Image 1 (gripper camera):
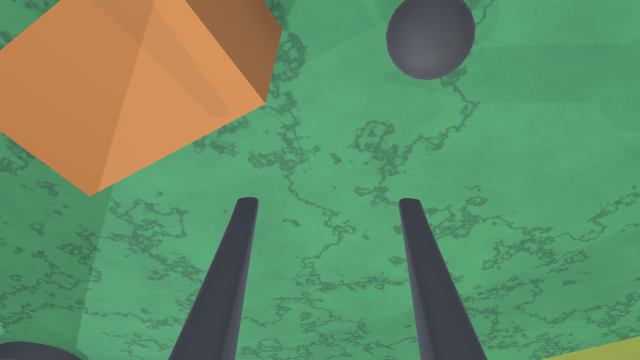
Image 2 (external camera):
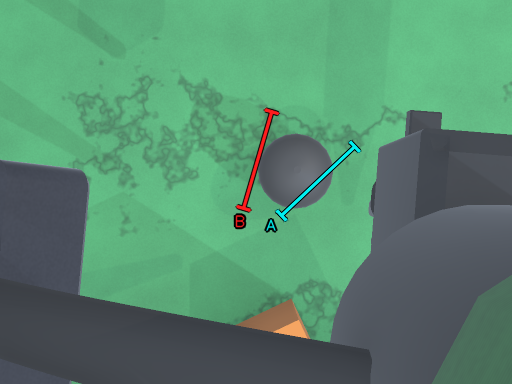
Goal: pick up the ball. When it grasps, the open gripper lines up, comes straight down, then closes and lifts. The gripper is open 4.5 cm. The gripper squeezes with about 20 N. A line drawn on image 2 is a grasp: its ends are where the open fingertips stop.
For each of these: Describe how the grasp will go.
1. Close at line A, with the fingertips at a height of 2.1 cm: It slips out as the fingers close.
